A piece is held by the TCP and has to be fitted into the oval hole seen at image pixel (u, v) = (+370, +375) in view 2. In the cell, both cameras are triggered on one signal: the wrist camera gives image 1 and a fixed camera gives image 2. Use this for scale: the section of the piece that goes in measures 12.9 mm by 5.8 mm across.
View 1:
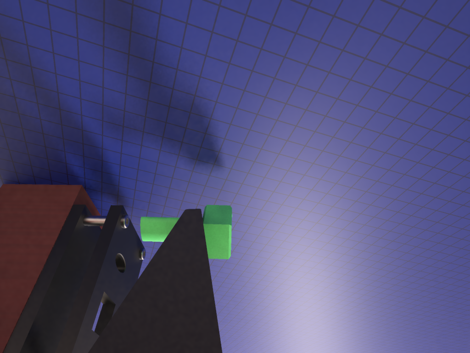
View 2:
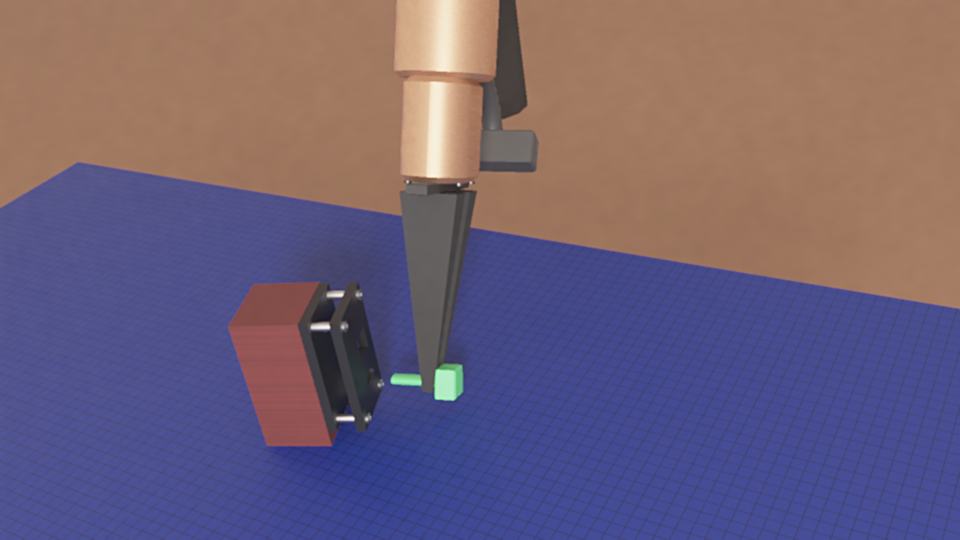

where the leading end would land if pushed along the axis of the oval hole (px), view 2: (378, 378)
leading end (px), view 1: (142, 229)
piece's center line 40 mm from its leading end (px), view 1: (227, 231)
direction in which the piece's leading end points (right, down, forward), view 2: [-0.97, -0.03, 0.24]

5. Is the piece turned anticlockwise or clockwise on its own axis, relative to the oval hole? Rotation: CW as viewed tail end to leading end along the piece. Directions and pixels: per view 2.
clockwise

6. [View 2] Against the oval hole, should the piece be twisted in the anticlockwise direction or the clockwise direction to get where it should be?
anticlockwise
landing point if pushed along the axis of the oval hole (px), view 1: (120, 228)
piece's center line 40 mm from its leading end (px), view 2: (456, 382)
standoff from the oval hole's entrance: 0.0106 m
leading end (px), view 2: (394, 378)

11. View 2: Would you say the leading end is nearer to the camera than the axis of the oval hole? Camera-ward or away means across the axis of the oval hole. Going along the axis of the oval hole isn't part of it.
no

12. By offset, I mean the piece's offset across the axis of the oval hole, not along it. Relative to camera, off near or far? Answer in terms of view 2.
Far
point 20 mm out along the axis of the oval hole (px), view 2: (401, 375)
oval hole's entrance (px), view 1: (120, 263)
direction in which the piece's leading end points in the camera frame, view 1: [-1.00, -0.03, 0.01]

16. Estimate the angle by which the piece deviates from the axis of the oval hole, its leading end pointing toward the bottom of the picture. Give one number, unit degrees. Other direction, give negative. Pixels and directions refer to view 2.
-3

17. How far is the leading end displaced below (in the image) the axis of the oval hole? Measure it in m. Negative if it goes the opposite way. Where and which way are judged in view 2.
0.0022

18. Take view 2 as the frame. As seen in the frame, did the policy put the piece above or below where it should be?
Below
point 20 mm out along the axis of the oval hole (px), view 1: (162, 264)

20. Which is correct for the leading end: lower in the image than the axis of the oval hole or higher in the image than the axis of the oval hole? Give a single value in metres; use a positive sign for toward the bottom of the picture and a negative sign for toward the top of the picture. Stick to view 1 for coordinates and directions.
-0.0161

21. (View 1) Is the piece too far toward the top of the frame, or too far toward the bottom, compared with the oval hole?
Too far toward the top
